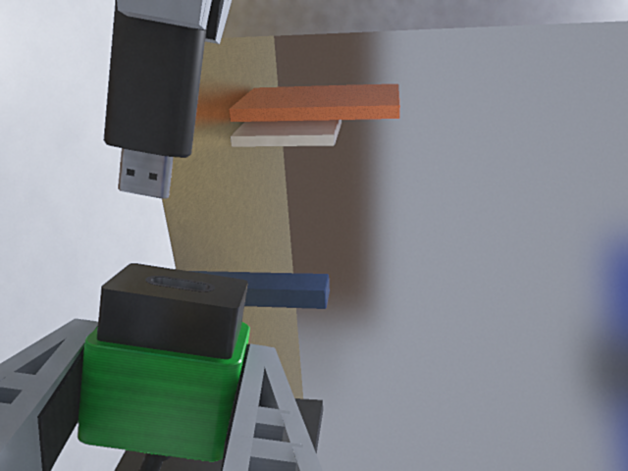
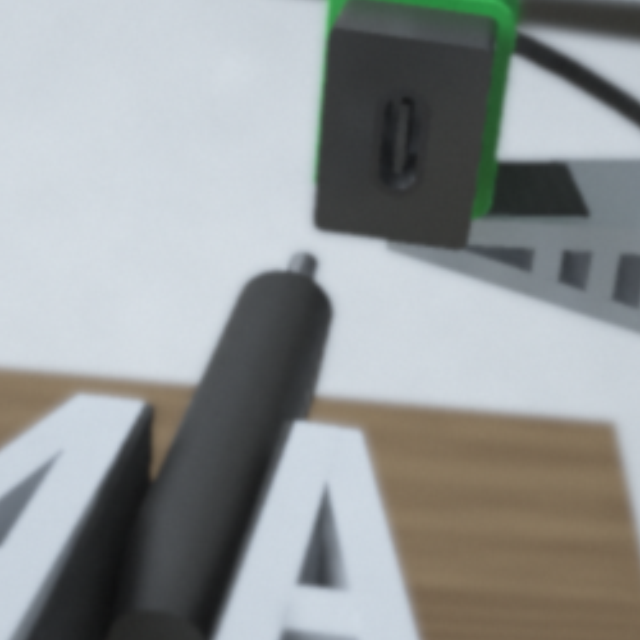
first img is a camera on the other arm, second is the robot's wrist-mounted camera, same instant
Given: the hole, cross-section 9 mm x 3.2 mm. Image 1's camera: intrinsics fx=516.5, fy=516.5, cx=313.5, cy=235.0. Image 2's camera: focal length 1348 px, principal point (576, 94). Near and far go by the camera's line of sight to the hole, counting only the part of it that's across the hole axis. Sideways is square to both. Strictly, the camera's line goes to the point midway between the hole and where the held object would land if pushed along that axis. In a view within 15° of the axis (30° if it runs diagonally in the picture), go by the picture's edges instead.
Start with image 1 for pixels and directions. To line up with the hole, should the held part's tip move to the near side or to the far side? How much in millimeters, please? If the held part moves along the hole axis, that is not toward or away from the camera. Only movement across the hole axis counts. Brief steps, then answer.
Image 1: tip at (143, 194), hole at (180, 283)
Image 2: tip at (297, 292), hole at (399, 143)
Let g be the gap along the axis, d the offset away from image 1's camera, and s the offset to the right in image 1
s ≈ -7.1 mm
In image 1 it looks 13.6 mm out along the axis: 0.95 g + 0.32 d + 0.01 s = 13.6
In image 2 it looks -4.3 mm across the axis (right is positive): -0.92 d - 0.39 s = -4.3
Solving: g = 11.8 mm, d = 7.7 mm
Answer: near side, 7.7 mm

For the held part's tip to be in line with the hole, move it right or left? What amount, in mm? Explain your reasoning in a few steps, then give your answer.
Tip at (143, 194), hole at (180, 283)
Gap along the axis ≈ 11.9 mm
Pushed straight in, it lands at (135, 265)
Its miss has a component of 46.5 px left
Scale that way ≈ 6.52 px/mm
Offset = 46.5 / 6.52 = 7.1 mm
Answer: right, 7.1 mm

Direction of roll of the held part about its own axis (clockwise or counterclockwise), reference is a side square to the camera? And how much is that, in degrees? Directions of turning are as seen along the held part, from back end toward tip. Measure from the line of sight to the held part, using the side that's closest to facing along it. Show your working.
Across its tip, its midline runs from (118, 189) to (167, 198)
Square to the camera, that would run from (115, 191) to (169, 197)
So it's rolled about 22° clockwise
Answer: clockwise, 22°

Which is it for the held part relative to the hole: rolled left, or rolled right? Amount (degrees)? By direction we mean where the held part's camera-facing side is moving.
left, 7°

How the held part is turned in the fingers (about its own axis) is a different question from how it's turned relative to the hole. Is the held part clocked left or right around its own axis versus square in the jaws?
left
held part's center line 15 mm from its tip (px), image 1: (152, 99)
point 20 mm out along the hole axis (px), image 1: (196, 154)
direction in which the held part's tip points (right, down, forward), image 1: [-0.17, 0.97, 0.20]
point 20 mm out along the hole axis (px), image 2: (363, 261)
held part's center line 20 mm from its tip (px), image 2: (237, 451)
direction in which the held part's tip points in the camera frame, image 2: [0.01, -0.40, 0.92]
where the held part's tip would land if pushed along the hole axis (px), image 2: (324, 221)
